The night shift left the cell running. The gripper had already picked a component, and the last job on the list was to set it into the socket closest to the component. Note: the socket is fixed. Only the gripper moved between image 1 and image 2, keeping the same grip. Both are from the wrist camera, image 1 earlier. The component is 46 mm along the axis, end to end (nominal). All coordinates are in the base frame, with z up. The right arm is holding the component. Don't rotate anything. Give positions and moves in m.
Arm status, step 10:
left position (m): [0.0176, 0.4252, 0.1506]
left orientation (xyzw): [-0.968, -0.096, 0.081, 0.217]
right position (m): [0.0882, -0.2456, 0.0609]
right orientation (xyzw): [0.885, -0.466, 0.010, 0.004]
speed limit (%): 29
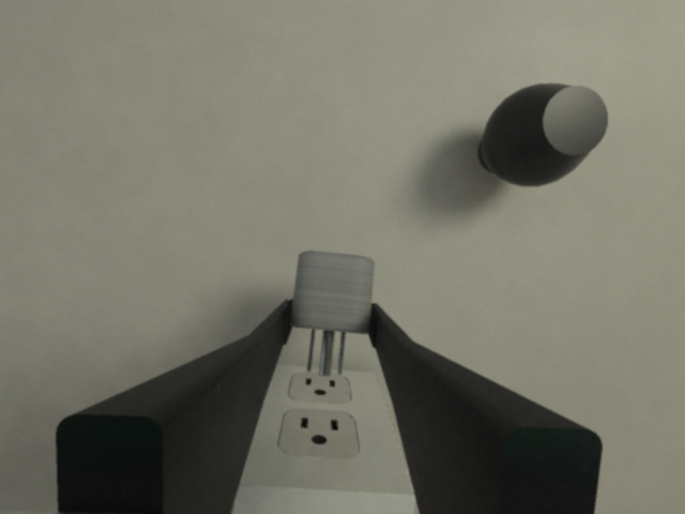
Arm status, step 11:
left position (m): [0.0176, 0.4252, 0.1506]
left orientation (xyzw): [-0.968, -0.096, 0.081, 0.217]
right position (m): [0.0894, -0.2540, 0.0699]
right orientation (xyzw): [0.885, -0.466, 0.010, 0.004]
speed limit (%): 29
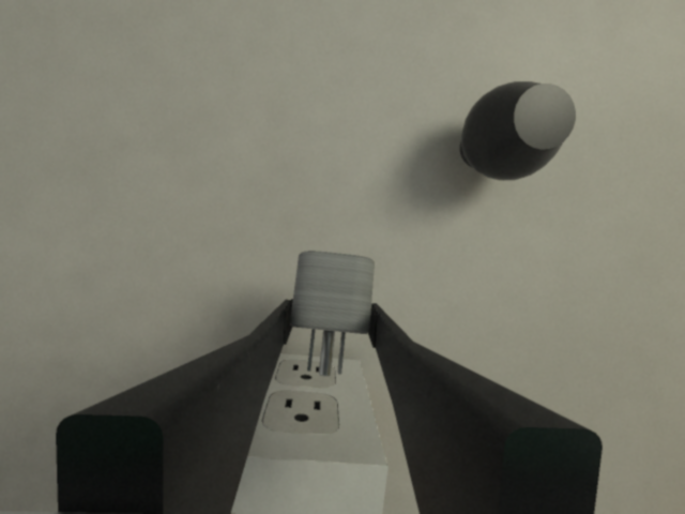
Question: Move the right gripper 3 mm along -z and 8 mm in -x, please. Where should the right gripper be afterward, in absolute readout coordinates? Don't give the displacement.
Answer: [0.0814, -0.2540, 0.0669]

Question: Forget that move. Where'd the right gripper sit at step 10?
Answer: [0.0882, -0.2456, 0.0609]
